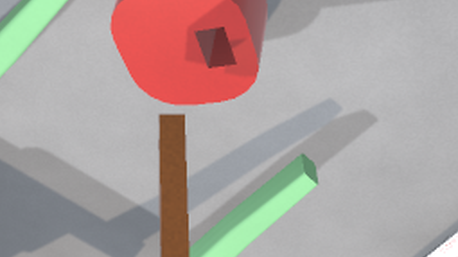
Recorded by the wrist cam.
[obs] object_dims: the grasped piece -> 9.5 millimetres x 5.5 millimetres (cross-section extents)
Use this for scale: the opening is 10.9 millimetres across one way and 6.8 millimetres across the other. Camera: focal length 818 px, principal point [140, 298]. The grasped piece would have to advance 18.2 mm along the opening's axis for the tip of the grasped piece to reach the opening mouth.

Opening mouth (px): [215, 48]
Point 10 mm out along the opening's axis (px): [209, 80]
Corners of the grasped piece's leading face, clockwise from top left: [159, 113], [184, 113], [182, 142], [158, 142]
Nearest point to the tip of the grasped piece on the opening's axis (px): [203, 108]
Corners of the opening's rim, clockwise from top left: [194, 31], [223, 26], [236, 64], [208, 68]
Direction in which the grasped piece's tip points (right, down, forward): [0.00, -0.88, 0.48]
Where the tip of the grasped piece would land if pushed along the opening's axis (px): [184, 69]
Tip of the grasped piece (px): [171, 128]
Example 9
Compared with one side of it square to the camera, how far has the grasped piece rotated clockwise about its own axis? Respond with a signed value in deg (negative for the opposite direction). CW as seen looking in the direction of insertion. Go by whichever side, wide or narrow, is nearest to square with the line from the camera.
3
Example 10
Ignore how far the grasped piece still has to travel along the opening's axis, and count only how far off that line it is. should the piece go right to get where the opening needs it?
yes
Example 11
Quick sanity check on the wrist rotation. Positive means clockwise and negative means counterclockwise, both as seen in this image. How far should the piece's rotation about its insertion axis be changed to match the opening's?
-21°
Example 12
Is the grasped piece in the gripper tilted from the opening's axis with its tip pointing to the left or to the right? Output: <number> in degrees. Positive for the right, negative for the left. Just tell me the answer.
-11
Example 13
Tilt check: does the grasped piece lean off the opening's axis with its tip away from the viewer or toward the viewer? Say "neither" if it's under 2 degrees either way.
neither
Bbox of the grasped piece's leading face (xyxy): [158, 113, 184, 142]
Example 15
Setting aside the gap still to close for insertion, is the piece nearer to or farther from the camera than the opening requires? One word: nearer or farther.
farther
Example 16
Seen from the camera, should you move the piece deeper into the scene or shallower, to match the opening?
Shallower
